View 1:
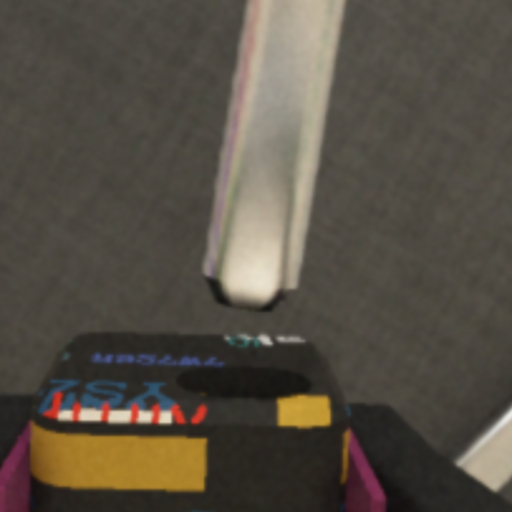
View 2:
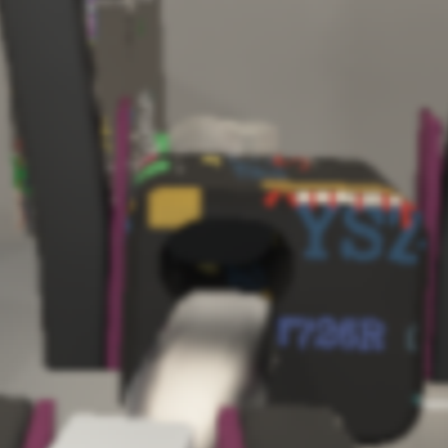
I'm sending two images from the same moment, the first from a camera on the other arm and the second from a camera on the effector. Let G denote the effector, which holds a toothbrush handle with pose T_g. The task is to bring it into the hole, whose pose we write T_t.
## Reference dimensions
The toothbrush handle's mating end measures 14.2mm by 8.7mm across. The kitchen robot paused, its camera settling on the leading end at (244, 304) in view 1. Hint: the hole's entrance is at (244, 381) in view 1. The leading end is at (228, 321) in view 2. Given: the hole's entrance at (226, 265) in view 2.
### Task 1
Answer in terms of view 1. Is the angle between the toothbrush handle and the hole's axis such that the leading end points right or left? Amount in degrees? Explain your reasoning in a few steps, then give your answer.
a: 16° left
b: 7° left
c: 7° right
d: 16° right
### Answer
Leading end at (244, 304)
30 mm back along its center line: (279, 95)
If it were straight, that would be at (252, 92)
The difference has a component of 26.9 px right
At about 7.17 px/mm, that's 26.9 / 7.17 = 3.8 mm
Its rear end leans asin(3.8 / 30) = 7° that way, so its leading end points left
Answer: b
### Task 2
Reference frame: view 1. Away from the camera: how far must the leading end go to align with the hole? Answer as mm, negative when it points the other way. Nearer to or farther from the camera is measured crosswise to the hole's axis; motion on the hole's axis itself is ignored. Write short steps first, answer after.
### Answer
Leading end at (244, 304), hole at (244, 381)
Gap along the axis ≈ 9.3 mm
Pushed straight in, it lands at (241, 369)
Its miss has a component of 12.4 px away from the camera
Scale that way ≈ 2.29 px/mm
Offset = 12.4 / 2.29 = 5.4 mm
Answer: -5.4
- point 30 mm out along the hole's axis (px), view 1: (252, 162)
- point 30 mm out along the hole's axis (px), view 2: (237, 316)
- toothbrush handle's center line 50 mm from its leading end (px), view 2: (189, 417)
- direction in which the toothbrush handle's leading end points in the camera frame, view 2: [0.11, 0.03, 0.99]
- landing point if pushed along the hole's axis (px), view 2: (225, 305)
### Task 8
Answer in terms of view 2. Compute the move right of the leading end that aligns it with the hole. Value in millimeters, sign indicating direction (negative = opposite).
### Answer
0.2
